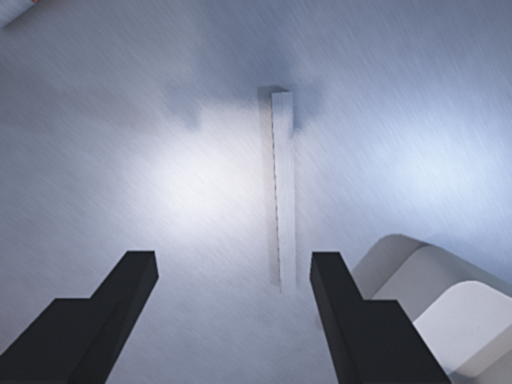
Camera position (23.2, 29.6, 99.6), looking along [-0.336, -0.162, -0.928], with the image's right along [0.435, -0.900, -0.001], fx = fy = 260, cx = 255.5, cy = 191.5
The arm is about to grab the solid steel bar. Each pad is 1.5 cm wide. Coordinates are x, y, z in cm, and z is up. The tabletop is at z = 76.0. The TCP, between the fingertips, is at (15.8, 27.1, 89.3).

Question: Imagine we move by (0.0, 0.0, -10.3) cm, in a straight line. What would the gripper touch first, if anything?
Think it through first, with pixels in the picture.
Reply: Path of the gripper's tip: (234, 262) to (243, 186)
Height above the table: 13.3 cm to 3.0 cm
Nothing is in the way.
Answer: Nothing
